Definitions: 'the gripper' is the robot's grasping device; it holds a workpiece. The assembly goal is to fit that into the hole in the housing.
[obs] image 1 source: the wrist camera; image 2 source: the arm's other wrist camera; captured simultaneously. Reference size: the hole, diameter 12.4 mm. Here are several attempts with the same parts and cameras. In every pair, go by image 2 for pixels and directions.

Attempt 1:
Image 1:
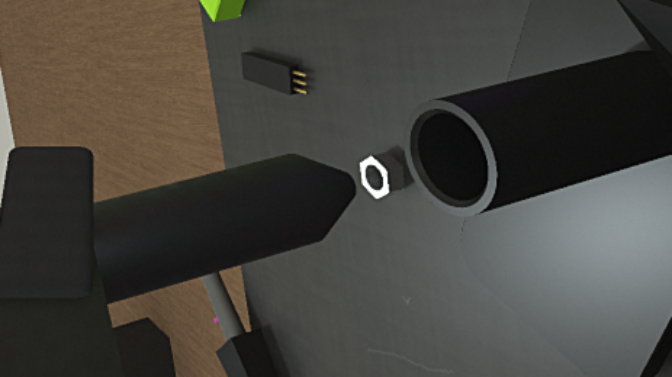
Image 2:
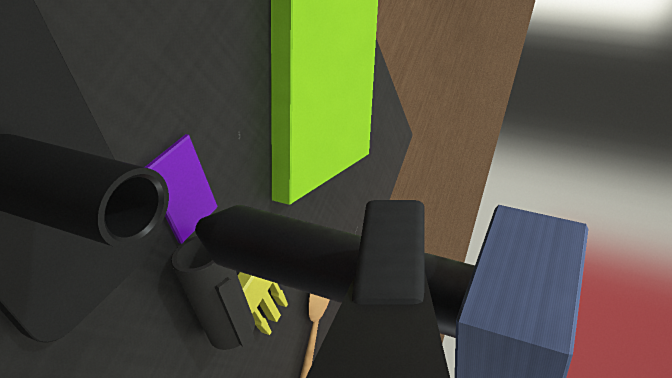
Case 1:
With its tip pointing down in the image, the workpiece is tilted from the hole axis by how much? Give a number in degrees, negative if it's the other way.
0
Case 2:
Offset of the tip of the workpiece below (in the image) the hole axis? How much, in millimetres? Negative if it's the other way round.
0.0
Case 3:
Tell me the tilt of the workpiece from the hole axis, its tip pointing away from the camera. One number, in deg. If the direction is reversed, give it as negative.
0
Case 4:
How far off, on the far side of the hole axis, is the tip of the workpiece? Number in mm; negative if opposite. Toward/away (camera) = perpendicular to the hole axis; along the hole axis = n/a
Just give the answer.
0.0
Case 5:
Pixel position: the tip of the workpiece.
(202, 226)
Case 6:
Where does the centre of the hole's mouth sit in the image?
(136, 208)
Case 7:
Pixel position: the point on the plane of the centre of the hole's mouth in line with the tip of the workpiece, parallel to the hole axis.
(136, 208)

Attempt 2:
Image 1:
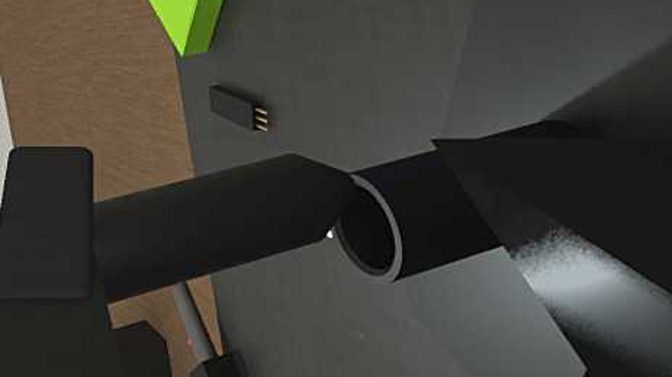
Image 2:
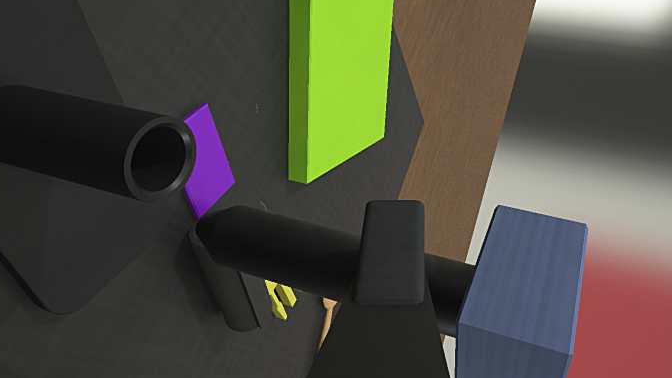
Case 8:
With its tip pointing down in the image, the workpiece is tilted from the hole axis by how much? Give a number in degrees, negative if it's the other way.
0
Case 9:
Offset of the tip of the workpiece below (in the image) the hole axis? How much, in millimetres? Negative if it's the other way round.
+10.1
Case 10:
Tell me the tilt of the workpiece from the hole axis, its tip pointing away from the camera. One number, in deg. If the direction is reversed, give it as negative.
0
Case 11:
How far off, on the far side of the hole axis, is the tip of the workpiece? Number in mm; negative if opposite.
+7.7
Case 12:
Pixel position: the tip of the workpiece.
(202, 226)
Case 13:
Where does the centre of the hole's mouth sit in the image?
(163, 159)
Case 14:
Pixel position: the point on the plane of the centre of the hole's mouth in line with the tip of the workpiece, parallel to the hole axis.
(173, 218)

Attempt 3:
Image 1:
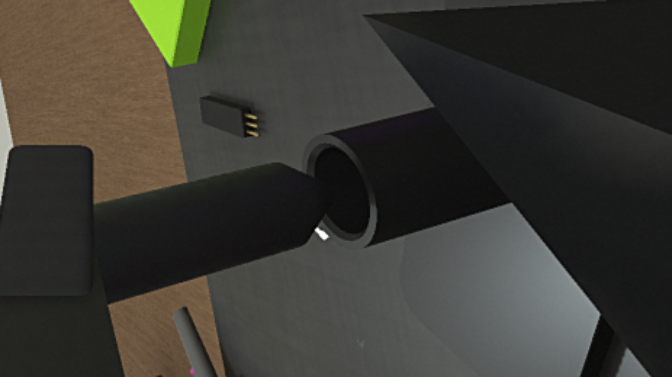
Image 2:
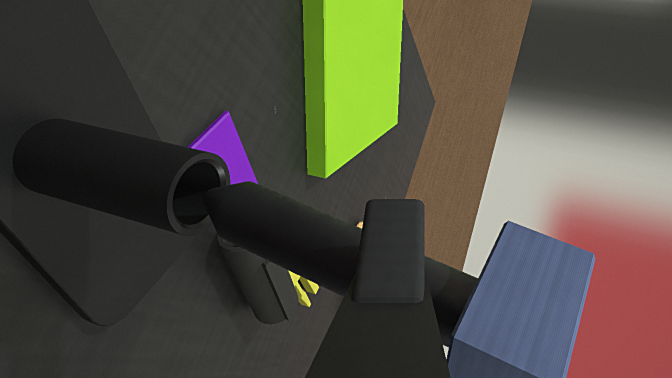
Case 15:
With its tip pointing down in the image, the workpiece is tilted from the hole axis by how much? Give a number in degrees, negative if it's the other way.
-8
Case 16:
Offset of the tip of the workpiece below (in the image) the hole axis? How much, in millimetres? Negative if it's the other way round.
+0.1
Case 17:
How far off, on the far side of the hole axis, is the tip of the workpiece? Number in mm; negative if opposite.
+0.1
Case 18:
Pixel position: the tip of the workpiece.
(210, 197)
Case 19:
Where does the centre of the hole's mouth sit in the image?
(201, 194)
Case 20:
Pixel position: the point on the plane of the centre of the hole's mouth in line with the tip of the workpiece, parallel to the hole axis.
(201, 194)

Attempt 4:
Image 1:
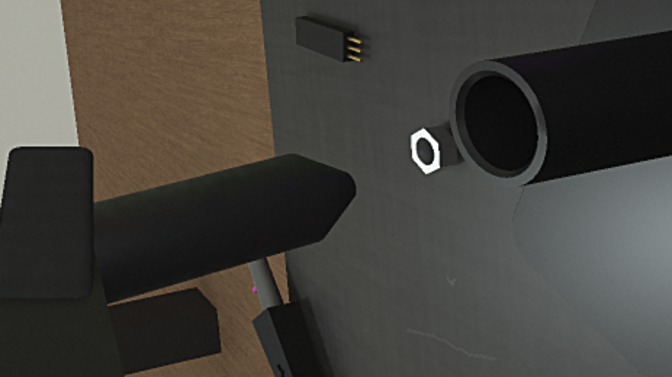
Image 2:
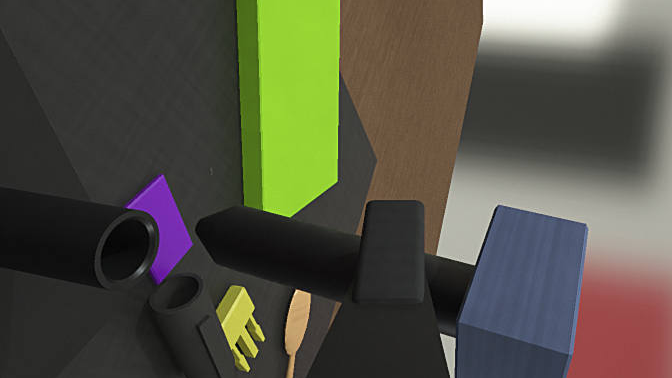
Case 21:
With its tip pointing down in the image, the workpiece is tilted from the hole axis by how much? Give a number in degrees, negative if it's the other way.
-5
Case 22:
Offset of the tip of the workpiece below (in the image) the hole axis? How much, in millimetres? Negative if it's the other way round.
-6.9
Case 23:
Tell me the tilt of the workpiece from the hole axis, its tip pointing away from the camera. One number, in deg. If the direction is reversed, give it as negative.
+3
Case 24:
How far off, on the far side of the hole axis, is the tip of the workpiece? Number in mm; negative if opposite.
-4.8
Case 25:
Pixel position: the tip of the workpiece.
(202, 226)
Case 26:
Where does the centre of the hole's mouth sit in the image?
(129, 250)
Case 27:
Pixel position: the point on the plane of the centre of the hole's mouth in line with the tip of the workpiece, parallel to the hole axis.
(123, 213)

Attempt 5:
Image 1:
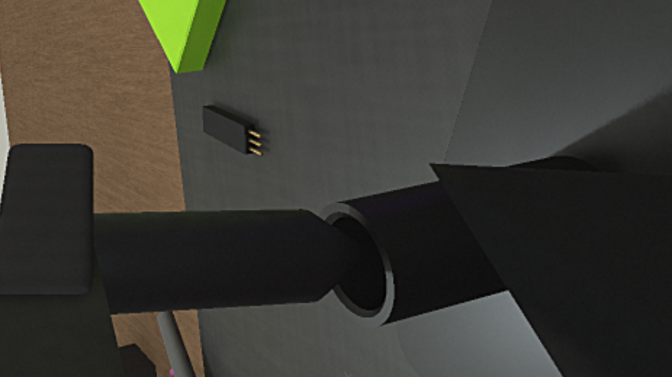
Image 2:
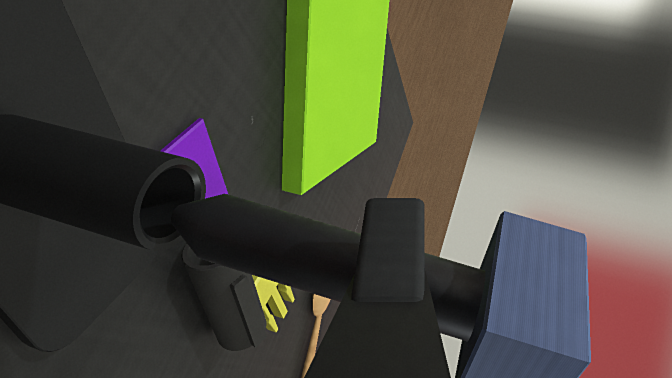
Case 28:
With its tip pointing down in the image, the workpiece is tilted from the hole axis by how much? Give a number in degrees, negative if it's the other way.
-1
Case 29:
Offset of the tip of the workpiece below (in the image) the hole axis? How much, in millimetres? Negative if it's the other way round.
+1.5
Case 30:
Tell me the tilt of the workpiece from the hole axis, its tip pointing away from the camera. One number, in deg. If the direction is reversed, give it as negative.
-10
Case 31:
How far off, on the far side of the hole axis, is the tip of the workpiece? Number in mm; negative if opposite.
+1.7
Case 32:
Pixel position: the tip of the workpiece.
(177, 214)
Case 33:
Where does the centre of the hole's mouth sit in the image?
(172, 203)
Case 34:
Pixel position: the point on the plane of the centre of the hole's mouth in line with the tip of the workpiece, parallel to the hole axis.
(175, 214)

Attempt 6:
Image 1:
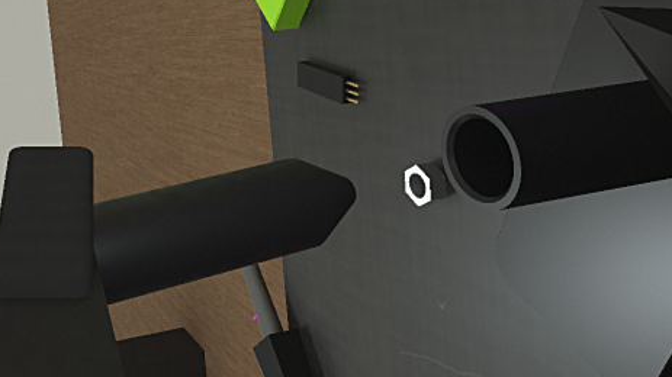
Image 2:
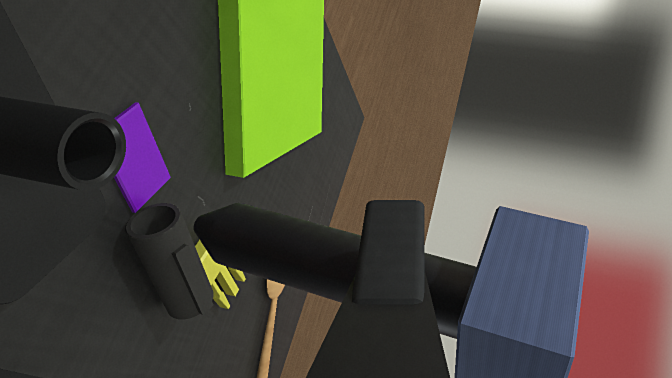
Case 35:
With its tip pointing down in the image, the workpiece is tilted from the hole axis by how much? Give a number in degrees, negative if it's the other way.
-4
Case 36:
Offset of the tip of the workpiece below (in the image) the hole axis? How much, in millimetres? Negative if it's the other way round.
+10.1
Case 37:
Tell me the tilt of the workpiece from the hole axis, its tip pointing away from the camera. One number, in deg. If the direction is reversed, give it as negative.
+4
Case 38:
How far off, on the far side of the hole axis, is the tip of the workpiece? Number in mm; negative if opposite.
-1.4
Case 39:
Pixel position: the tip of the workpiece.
(200, 224)
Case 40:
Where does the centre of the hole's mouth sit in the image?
(94, 151)
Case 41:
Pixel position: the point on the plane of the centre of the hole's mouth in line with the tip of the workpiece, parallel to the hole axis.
(73, 198)
